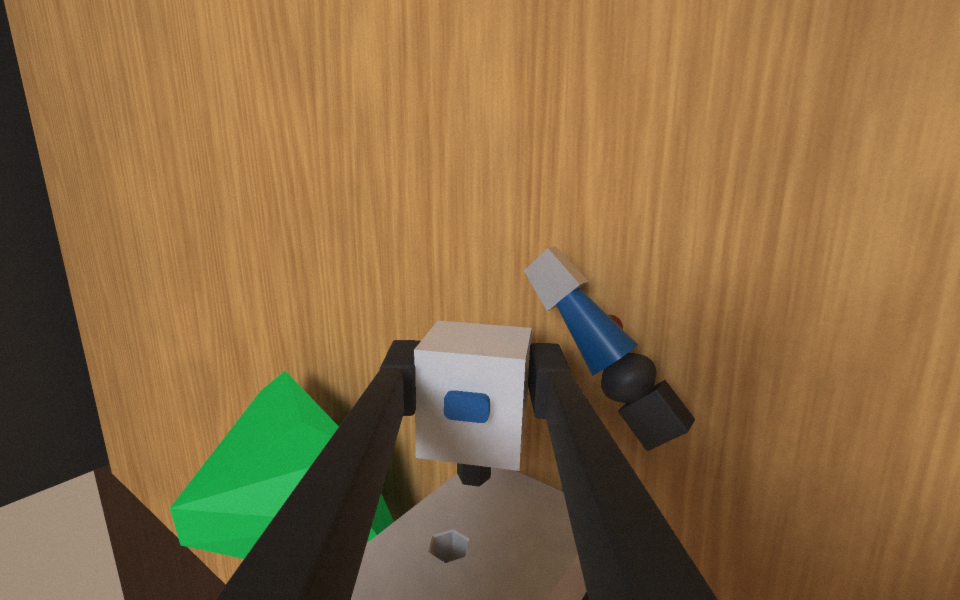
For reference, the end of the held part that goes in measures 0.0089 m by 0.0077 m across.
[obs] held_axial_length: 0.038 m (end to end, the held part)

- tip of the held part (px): (473, 476)
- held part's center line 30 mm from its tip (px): (476, 369)
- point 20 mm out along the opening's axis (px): (449, 477)
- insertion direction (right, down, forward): [-0.02, 0.96, 0.27]
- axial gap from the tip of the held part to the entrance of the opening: 15.5 mm
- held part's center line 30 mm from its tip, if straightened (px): (476, 369)
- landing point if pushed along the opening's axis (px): (472, 526)
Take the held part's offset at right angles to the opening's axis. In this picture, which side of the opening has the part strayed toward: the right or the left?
It has strayed toward the right.
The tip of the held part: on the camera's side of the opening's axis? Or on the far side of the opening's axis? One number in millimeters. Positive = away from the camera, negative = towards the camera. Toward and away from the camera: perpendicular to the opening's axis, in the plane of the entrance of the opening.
+6.5
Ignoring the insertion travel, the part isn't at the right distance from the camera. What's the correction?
Bring it closer to the camera.
